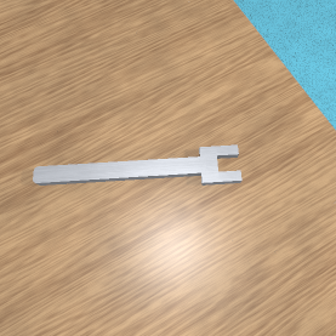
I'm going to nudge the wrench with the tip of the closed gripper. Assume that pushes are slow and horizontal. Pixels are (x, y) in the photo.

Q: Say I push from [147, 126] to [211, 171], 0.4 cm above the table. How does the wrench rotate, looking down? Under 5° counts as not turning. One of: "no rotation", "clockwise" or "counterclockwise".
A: clockwise
